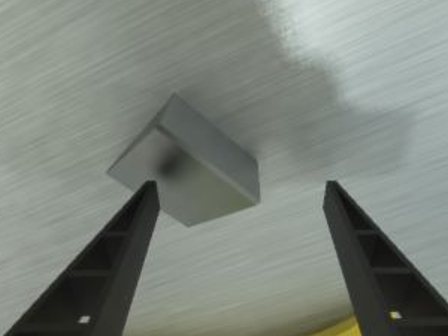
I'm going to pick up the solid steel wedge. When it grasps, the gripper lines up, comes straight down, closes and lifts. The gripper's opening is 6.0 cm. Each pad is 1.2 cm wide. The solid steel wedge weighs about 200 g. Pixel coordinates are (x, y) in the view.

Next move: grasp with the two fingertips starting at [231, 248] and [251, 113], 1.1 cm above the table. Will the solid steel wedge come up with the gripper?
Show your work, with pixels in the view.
Way in: clear.
The fingers overlap it by 1.6 cm from their tips.
They meet a corner or a slope.
That's too steep for friction to hold.
Answer: No.
